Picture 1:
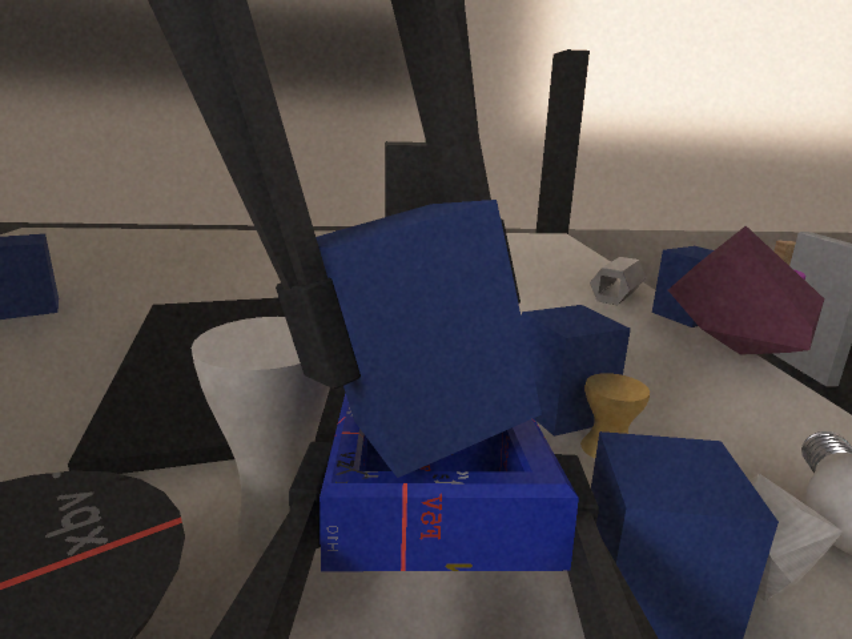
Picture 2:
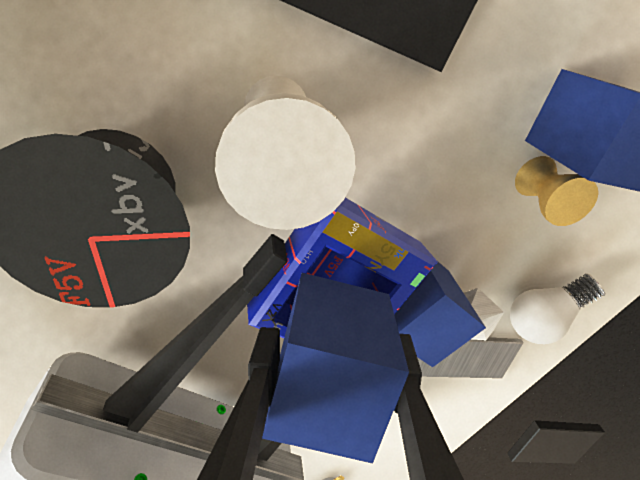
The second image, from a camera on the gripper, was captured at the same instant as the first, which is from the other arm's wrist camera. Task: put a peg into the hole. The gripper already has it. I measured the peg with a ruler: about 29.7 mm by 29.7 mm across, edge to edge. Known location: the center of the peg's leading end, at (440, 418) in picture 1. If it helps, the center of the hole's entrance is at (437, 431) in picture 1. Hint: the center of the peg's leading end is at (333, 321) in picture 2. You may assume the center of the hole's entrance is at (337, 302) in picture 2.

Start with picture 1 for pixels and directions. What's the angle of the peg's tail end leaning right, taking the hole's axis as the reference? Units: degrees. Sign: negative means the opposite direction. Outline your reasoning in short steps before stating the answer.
Leading end at (440, 418)
30 mm back along its center line: (403, 277)
If it were straight, that would be at (446, 272)
The difference has a component of 42.9 px left
At about 5.25 px/mm, that's 42.9 / 5.25 = 8.2 mm
Its tail end leans asin(8.2 / 30) = 16° that way, so its leading end points right
=> -16
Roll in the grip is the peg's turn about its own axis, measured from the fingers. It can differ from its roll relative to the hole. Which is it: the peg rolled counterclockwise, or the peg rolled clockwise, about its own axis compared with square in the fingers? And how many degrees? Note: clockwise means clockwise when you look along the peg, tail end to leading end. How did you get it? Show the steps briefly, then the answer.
Across its leading end, its midline runs from (373, 446) to (503, 392)
Square in the fingers, that would run from (379, 451) to (494, 388)
So it's rolled about 13° clockwise
=> Clockwise, 13°
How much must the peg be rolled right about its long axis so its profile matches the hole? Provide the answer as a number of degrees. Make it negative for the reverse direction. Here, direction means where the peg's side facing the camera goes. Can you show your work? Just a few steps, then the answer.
Across its leading end, its midline runs from (373, 446) to (503, 392)
Matched to the hole, that would run from (370, 435) to (511, 400)
So it's rolled about 19° right
=> -19
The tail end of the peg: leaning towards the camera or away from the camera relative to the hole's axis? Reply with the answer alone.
Towards
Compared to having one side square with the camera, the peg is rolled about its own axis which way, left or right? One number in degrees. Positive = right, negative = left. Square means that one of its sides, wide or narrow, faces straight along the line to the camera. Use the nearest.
17
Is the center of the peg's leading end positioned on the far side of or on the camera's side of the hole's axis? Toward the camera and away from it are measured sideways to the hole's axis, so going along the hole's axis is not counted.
Camera's side
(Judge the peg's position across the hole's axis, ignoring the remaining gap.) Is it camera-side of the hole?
Yes.
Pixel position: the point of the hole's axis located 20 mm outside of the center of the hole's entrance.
(441, 342)
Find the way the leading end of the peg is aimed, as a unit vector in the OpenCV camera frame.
[0.24, 0.93, 0.26]
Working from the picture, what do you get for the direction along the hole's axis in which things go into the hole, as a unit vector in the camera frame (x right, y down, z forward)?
[-0.03, 0.97, 0.25]
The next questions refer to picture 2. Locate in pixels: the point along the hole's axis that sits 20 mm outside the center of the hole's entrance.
(352, 340)
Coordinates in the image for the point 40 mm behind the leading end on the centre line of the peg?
(332, 404)
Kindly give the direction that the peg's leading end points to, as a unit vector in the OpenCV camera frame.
[0.04, -0.33, 0.94]
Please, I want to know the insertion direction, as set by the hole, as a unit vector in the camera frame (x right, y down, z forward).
[-0.20, -0.46, 0.87]
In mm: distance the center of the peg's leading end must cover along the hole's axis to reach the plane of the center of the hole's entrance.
5.2 mm
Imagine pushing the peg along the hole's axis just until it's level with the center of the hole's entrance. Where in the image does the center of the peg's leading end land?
(330, 312)
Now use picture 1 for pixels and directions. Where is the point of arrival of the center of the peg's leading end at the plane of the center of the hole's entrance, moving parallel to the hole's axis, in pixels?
(439, 441)
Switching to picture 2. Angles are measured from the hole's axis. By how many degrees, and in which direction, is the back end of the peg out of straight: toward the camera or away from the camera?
12°, toward the camera
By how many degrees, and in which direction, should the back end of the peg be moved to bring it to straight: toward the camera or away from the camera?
12°, away from the camera
